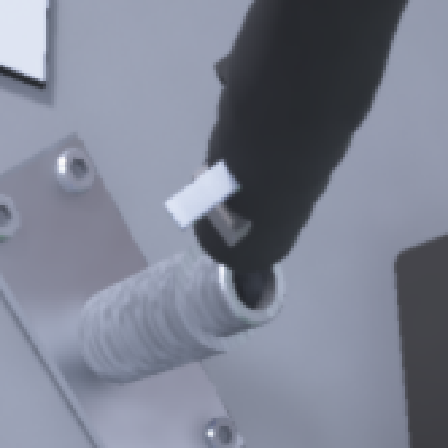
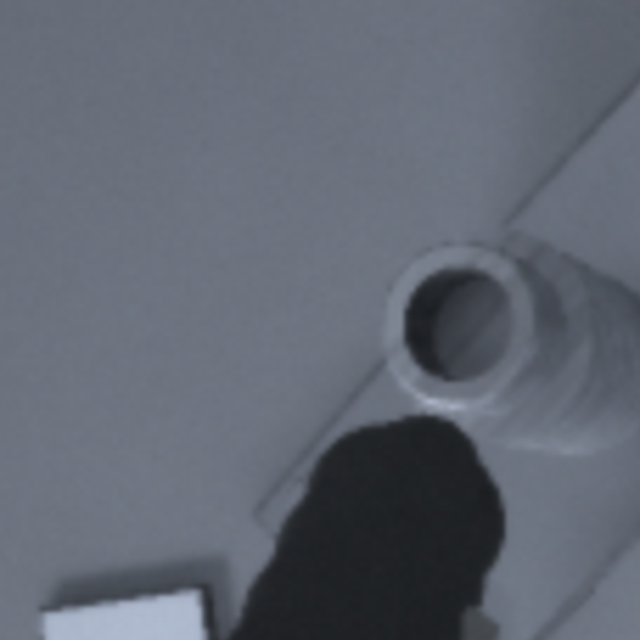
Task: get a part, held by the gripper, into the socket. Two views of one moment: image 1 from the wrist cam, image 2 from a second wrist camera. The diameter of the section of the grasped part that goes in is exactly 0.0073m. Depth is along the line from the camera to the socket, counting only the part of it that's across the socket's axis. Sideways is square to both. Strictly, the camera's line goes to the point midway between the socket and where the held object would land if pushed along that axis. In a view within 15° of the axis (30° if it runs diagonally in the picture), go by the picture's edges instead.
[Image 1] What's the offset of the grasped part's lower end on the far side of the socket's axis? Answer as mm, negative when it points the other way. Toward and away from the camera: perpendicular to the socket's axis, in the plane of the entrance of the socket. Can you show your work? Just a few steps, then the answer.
Image 1: tip at (237, 241), socket at (254, 281)
Image 2: tip at (429, 460), socket at (457, 323)
Let g be the gap along the axis, d the offset away from image 1's camera, and s the offset downward in image 1
s ≈ -5.6 mm
In image 1 it looks -0.6 mm out along the axis: 0.69 g + 0.73 d + 0.02 s = -0.6
In image 2 it looks 9.2 mm across the axis (down is positive): -0.56 d - 0.83 s = 9.2
Solving: g = 7.9 mm, d = -8.1 mm
Final answer: -8.1

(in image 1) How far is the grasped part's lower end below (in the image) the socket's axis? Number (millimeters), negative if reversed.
-5.6

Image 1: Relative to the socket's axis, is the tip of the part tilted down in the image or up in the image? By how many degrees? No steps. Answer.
15° down

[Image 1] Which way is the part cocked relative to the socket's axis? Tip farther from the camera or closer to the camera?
farther

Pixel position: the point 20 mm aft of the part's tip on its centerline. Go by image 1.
(267, 165)

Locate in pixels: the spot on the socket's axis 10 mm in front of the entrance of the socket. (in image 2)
(414, 309)

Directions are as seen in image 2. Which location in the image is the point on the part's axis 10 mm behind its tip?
(395, 536)

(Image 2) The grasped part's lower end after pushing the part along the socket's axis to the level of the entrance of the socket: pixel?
(463, 463)

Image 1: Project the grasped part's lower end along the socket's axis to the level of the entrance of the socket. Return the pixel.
(199, 259)
